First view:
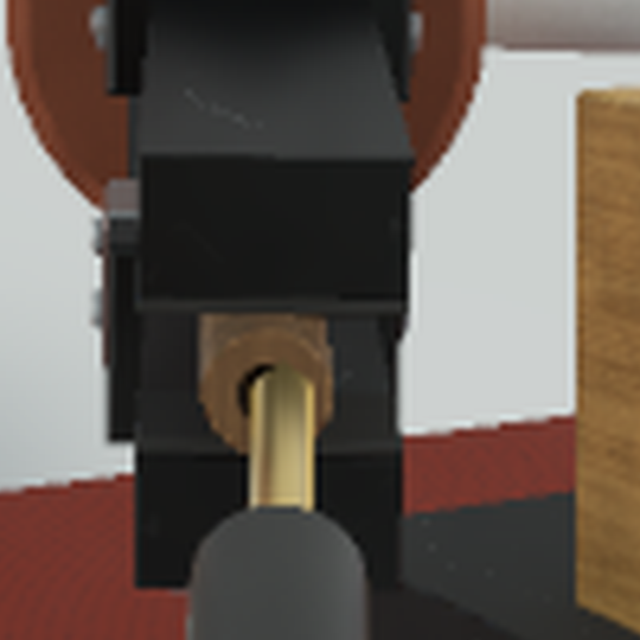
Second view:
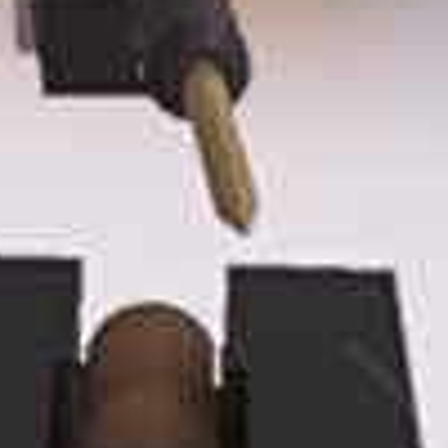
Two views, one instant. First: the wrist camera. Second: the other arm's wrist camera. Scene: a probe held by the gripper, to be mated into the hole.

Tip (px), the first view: [283, 365]
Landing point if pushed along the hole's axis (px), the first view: [278, 299]
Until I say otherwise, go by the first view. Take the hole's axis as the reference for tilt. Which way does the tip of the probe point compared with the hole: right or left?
Right
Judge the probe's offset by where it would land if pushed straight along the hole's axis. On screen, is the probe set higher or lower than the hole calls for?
higher
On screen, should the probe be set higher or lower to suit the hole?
lower
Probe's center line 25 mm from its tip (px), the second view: [213, 125]
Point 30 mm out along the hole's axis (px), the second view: [157, 192]
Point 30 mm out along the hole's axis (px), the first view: [275, 505]
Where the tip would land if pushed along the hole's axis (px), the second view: [250, 353]
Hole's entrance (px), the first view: [268, 395]
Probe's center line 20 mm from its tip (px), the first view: [281, 470]
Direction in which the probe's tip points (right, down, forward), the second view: [0.10, 0.45, -0.89]
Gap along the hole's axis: 20.4 mm
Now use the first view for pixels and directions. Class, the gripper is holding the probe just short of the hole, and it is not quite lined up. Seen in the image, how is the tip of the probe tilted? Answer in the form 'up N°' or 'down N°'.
up 6.0°
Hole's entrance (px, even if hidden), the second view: [151, 356]
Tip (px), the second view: [246, 236]
